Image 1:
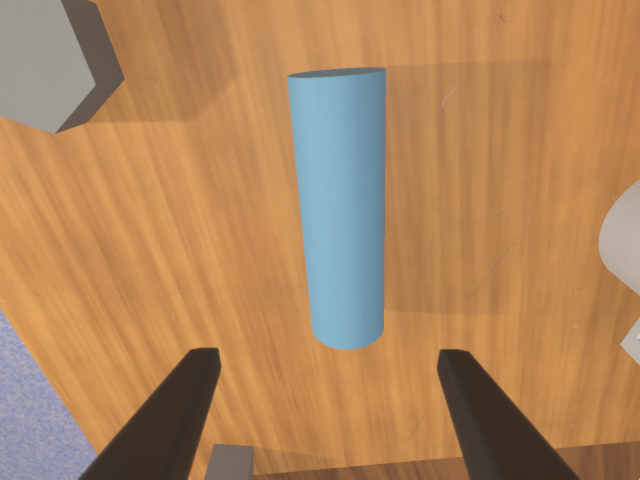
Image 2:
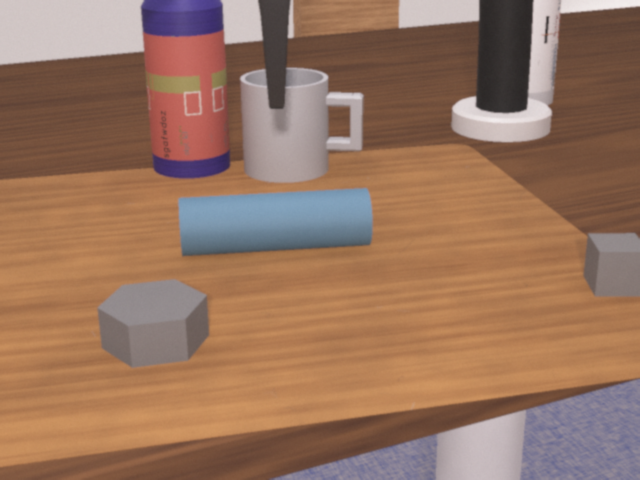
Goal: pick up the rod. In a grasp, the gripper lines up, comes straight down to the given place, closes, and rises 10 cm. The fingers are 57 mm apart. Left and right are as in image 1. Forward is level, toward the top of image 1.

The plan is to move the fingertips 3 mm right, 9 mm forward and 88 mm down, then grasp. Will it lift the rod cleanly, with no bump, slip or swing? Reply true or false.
true
